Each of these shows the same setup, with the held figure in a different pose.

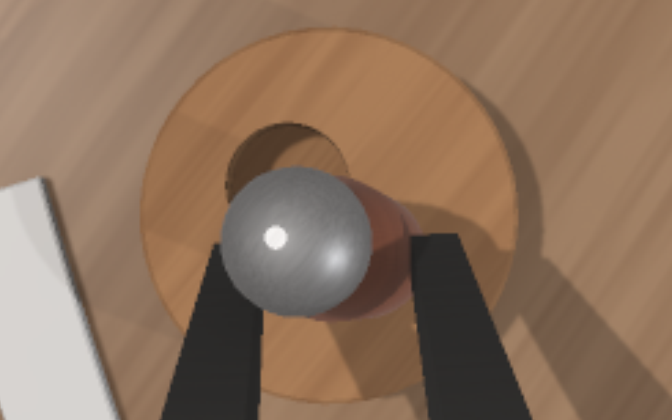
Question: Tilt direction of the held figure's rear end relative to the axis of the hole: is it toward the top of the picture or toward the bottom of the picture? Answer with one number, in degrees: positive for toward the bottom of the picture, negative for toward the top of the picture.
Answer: -6
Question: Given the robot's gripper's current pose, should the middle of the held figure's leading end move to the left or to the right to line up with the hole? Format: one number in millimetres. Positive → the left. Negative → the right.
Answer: +13
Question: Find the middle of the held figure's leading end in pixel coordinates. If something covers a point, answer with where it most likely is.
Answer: [364, 255]
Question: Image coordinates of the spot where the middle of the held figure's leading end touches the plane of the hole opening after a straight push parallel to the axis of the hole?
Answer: [362, 250]
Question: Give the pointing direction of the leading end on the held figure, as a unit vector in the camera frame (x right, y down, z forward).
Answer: [0.17, 0.19, 0.97]

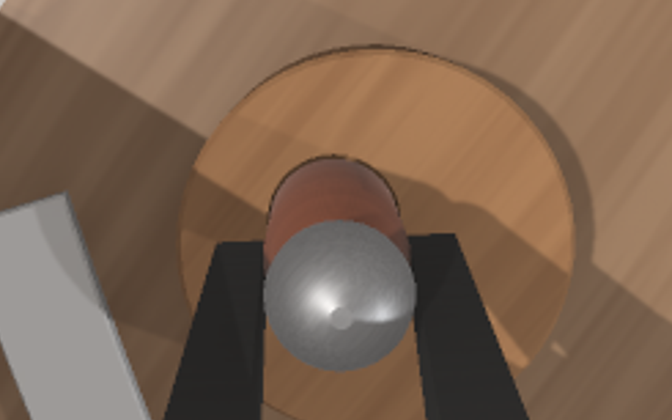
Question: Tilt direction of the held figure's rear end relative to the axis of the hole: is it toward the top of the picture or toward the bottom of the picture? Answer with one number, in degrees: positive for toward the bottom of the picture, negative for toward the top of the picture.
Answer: 0
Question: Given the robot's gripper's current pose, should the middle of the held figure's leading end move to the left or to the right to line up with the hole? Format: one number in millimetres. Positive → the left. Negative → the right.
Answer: 0
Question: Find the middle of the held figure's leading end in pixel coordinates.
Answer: [333, 220]
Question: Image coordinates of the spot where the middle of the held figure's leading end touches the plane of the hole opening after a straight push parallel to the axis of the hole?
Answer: [333, 220]
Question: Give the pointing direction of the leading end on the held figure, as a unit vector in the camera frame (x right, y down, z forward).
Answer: [-0.06, -0.09, 0.99]

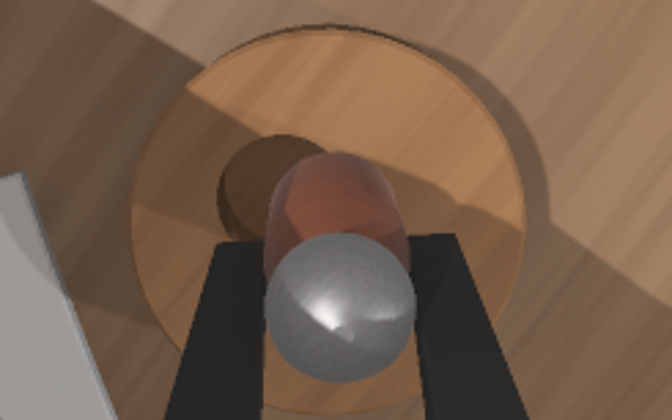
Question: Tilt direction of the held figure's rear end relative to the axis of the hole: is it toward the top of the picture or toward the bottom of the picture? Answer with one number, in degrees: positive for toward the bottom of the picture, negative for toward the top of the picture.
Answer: +2
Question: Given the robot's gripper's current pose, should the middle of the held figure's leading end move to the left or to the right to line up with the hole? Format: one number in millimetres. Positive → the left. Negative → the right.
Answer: +8
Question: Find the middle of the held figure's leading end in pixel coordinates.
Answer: [333, 212]
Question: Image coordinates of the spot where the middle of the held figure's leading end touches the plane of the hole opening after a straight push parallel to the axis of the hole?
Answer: [333, 211]
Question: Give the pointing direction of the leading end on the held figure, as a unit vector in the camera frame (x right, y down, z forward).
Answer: [-0.07, -0.15, 0.99]

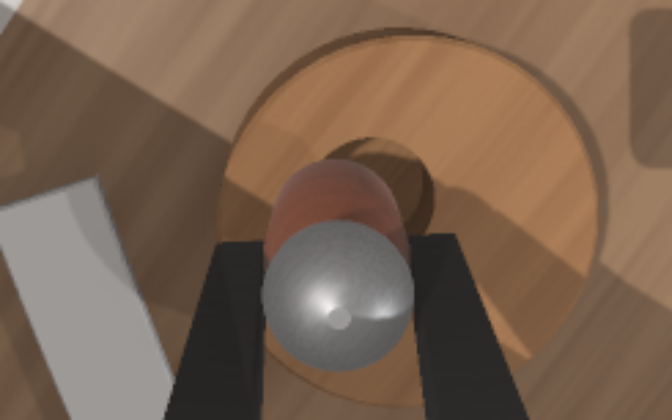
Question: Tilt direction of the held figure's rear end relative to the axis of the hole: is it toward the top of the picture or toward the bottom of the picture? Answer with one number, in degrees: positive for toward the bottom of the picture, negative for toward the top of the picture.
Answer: -2
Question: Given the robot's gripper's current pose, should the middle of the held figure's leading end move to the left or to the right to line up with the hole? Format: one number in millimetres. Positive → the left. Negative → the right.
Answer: -7
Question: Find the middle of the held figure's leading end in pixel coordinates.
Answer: [335, 220]
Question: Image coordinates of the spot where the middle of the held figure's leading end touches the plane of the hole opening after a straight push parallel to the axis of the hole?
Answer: [332, 212]
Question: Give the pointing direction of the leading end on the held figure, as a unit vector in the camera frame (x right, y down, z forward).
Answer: [-0.05, -0.09, 0.99]
